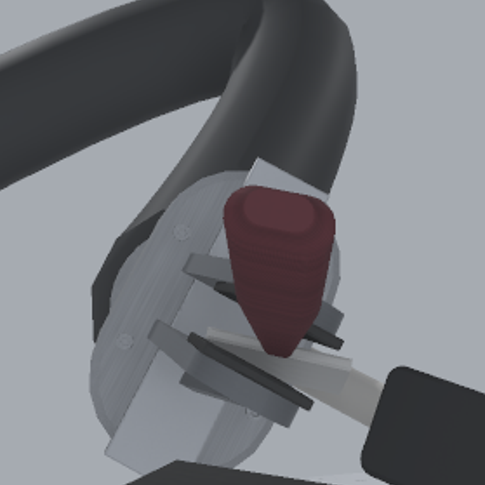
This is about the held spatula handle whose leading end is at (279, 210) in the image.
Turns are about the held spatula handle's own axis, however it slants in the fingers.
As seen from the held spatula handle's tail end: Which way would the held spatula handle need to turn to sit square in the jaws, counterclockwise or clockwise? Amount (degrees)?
counterclockwise, 16°
